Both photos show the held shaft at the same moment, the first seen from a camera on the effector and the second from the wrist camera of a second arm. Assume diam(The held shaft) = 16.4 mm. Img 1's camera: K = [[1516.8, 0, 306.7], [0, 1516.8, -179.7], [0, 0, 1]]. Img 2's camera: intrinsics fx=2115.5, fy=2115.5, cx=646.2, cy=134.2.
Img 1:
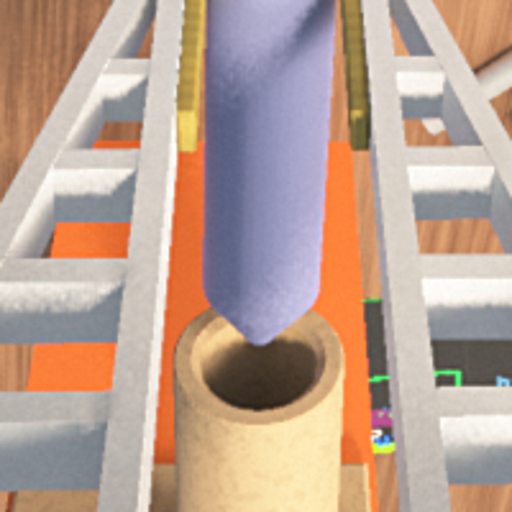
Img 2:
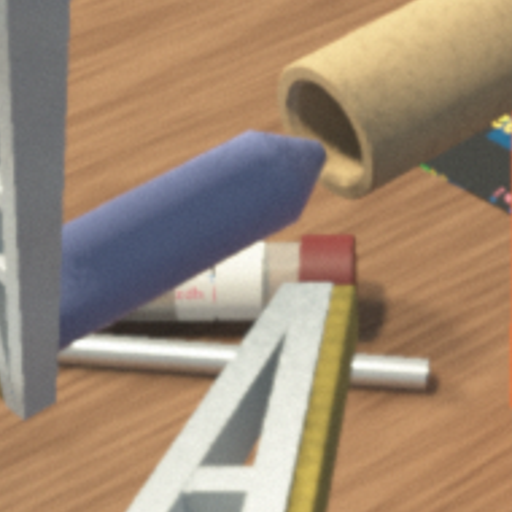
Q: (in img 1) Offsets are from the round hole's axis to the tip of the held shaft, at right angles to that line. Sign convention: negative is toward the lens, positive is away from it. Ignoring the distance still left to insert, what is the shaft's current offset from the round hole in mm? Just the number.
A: 3.3
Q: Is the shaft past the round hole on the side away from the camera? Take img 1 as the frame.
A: Yes
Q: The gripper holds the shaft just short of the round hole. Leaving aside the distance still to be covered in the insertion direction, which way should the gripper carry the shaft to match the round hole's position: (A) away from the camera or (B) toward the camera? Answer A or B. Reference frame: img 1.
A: B
